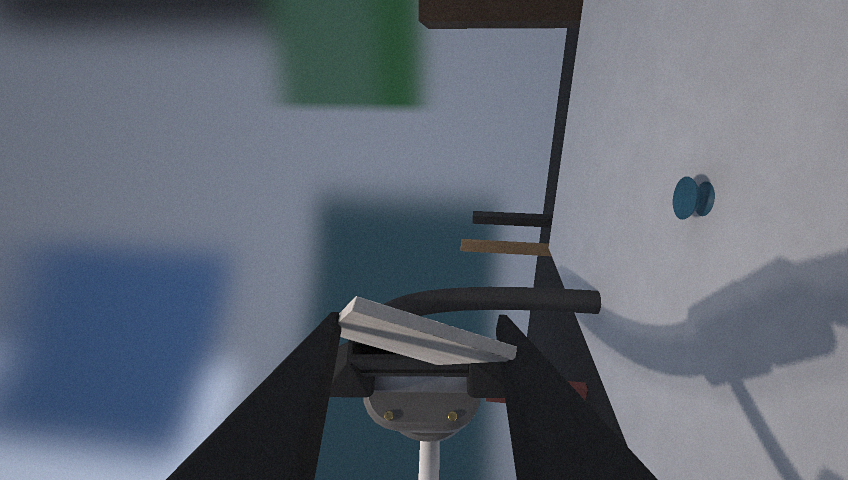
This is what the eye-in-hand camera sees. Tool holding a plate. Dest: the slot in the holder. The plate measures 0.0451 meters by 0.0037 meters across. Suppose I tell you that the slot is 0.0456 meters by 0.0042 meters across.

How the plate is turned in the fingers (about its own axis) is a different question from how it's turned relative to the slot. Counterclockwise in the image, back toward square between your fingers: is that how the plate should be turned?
Yes
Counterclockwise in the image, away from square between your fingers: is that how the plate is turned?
No
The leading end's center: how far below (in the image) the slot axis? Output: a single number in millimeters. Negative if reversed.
0.5
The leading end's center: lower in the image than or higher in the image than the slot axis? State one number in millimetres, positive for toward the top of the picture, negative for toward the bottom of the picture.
-0.5
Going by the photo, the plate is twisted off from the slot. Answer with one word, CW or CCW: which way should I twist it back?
CCW
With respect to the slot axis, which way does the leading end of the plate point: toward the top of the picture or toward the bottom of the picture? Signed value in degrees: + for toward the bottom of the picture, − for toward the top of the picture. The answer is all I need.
-8
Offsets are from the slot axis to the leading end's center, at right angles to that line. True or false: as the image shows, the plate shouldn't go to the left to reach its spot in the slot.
True
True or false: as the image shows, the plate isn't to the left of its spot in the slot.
False
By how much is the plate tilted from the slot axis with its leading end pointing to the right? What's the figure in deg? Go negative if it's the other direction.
-23
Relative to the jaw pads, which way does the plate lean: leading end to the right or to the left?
left
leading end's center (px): (385, 344)
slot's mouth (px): (408, 348)
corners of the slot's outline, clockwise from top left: (353, 343), (464, 342), (465, 353), (352, 353)
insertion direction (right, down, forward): [0.07, 0.48, 0.87]
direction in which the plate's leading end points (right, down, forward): [-0.33, 0.32, 0.89]
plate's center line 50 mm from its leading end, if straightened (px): (356, 303)
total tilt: 25°
